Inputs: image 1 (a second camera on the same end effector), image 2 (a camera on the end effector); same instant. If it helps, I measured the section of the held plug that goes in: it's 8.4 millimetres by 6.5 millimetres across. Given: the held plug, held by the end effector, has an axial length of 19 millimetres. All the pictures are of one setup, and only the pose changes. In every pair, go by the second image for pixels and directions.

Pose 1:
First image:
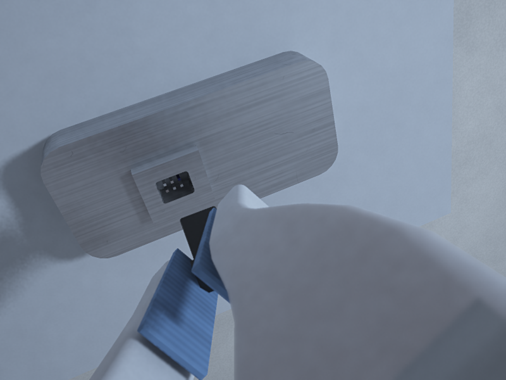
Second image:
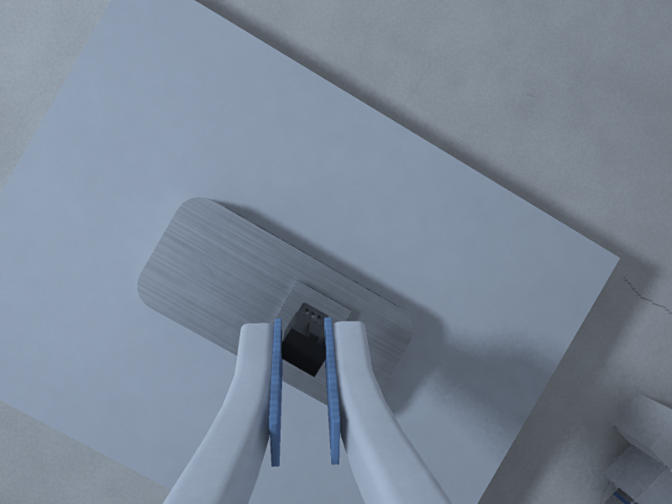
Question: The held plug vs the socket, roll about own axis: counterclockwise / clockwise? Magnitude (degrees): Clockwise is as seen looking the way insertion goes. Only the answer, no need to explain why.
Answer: Clockwise, 0.9°
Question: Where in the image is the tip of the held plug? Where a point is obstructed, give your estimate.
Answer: (304, 330)
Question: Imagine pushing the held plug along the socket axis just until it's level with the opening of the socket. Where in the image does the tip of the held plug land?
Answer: (302, 317)

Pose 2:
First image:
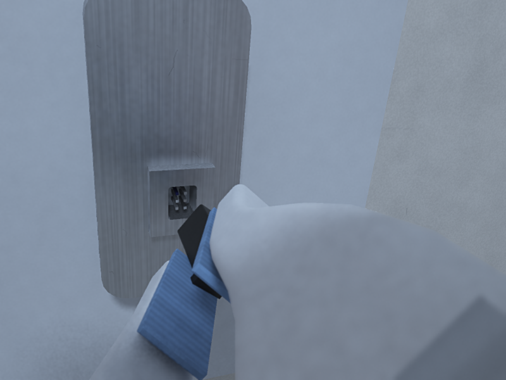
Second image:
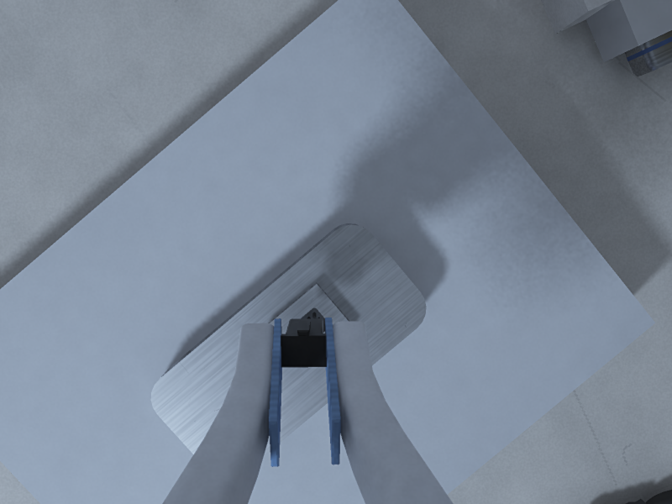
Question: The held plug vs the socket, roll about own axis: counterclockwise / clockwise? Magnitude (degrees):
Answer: Clockwise, 39.5°
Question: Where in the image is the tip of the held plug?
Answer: (306, 331)
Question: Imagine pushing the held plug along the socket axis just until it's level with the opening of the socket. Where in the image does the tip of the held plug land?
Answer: (306, 322)

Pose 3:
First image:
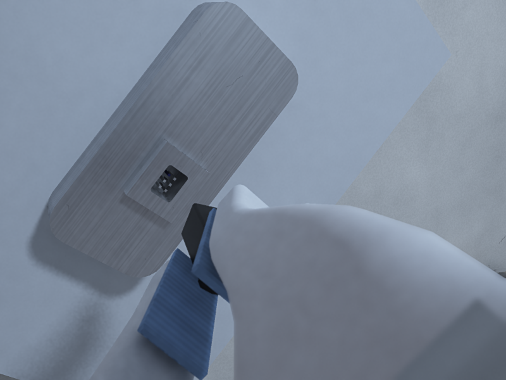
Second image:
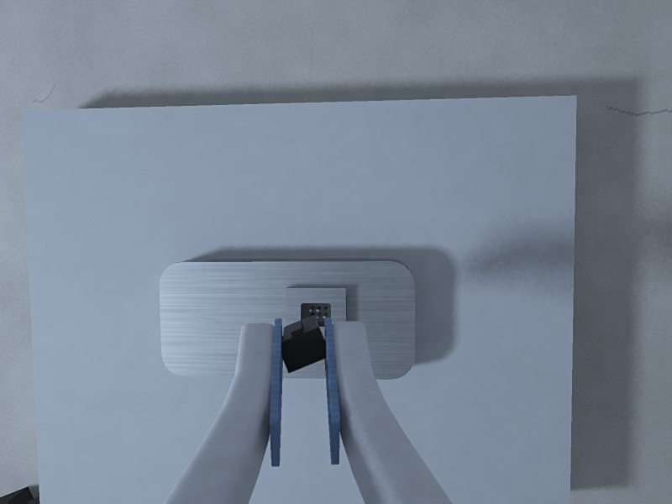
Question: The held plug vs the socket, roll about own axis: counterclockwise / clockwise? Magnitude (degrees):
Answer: Counterclockwise, 21.1°
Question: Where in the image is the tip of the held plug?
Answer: (303, 332)
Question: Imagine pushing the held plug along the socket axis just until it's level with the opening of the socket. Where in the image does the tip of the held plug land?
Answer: (315, 314)

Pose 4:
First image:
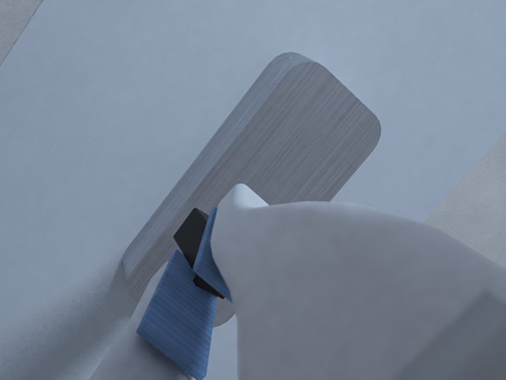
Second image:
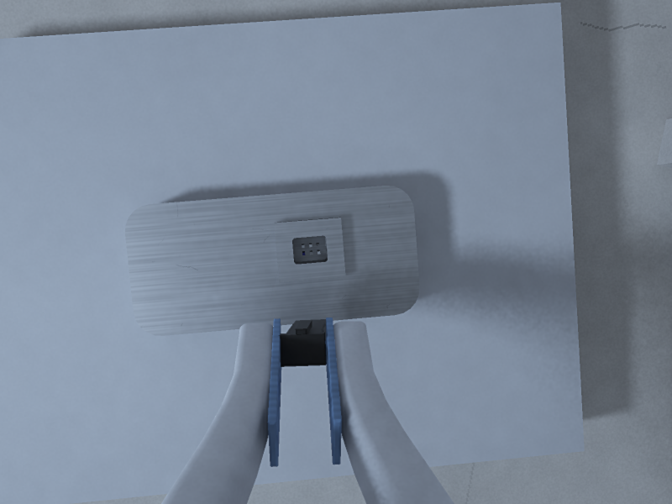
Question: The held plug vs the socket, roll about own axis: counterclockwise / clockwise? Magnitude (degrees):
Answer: Clockwise, 1.5°
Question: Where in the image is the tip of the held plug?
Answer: (311, 332)
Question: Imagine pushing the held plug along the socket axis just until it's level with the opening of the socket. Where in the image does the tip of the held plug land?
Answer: (311, 325)

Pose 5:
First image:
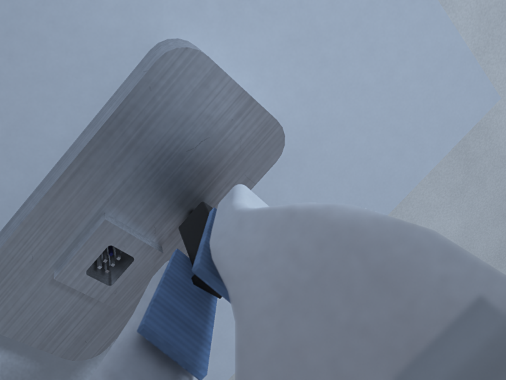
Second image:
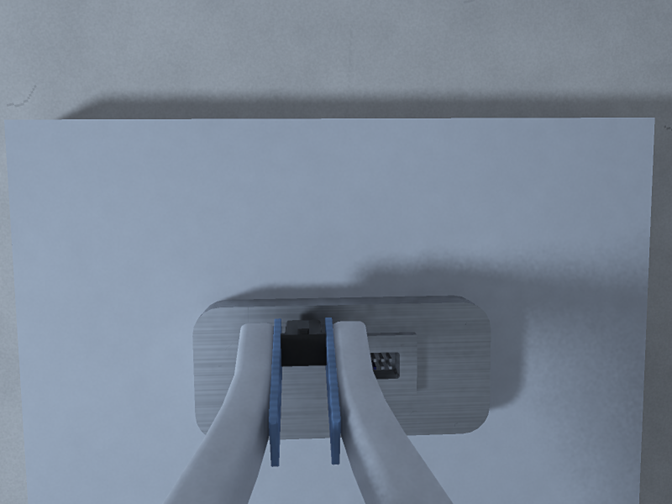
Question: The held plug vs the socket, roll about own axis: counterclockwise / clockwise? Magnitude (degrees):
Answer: 0.0°
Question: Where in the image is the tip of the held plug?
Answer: (303, 332)
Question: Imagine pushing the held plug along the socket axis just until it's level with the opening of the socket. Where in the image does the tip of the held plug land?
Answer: (303, 332)

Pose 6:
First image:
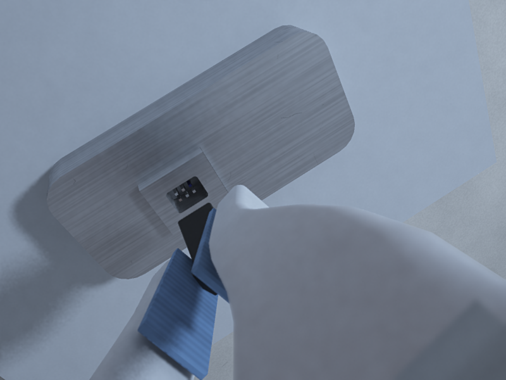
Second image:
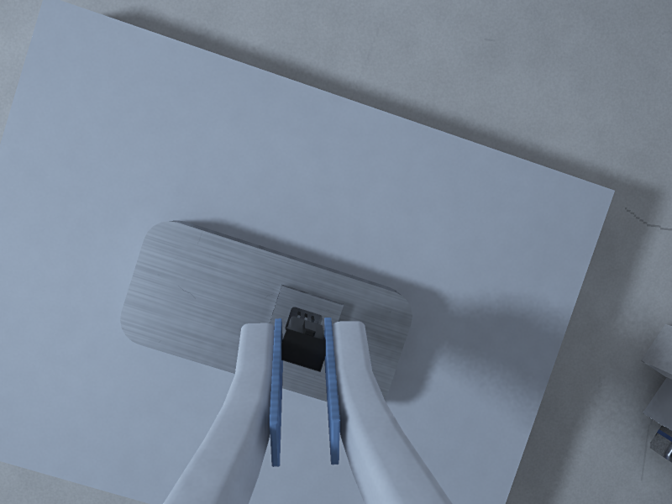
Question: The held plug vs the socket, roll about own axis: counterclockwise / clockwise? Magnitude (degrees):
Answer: 0.0°
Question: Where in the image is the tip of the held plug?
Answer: (303, 332)
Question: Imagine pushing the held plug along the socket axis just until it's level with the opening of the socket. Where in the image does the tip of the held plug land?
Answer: (303, 322)
